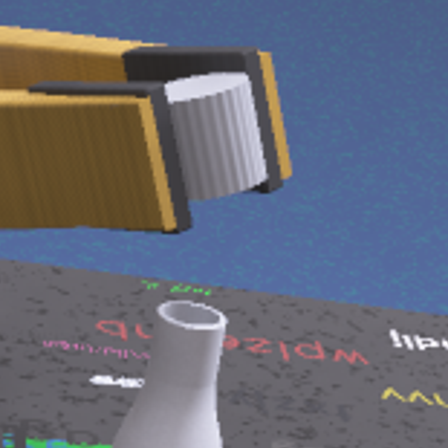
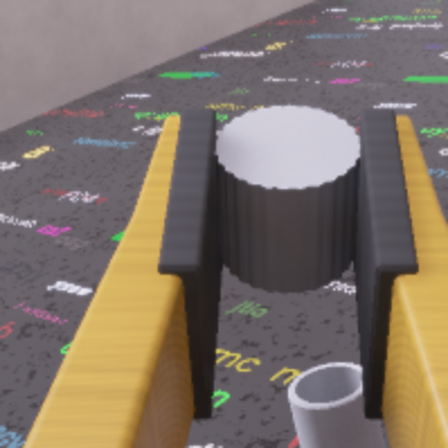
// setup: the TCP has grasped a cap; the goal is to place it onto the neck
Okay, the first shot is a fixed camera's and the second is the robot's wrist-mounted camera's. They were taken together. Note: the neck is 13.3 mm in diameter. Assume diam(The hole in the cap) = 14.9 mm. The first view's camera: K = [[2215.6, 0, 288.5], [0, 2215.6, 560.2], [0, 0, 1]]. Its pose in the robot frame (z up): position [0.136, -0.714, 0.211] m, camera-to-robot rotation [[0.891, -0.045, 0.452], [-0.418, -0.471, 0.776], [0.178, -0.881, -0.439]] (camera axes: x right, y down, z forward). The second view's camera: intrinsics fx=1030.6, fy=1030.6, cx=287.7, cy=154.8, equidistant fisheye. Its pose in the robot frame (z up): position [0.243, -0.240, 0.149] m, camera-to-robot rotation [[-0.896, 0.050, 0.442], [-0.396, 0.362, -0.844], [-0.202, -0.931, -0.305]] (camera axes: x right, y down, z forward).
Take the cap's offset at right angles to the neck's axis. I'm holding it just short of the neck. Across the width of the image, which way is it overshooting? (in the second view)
To the left.

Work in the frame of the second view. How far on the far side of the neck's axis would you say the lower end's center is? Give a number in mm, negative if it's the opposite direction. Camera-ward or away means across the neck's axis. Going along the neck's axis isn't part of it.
-1

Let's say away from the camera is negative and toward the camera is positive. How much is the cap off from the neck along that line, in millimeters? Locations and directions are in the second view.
+1 mm

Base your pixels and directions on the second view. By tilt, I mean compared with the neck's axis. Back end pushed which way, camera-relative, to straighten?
Away from the camera.

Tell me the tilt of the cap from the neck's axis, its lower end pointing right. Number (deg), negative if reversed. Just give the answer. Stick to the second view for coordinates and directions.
-10
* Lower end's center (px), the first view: x=213, y=185
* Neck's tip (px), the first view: x=191, y=314
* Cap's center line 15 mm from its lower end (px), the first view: x=197, y=104
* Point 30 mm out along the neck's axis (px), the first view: x=218, y=160
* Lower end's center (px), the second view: x=287, y=247
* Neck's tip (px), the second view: x=328, y=384
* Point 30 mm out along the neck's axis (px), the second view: x=290, y=209
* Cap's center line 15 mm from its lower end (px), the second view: x=287, y=163
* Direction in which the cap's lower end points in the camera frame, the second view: [0.00, 0.82, 0.58]
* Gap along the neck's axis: 25 mm
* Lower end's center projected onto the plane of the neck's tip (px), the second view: x=320, y=389
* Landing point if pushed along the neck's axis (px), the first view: x=192, y=310

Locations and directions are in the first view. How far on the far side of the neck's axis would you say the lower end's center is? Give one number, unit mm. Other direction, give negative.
2

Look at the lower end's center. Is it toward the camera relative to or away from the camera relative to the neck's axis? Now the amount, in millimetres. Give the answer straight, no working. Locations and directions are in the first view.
Away, 2 mm
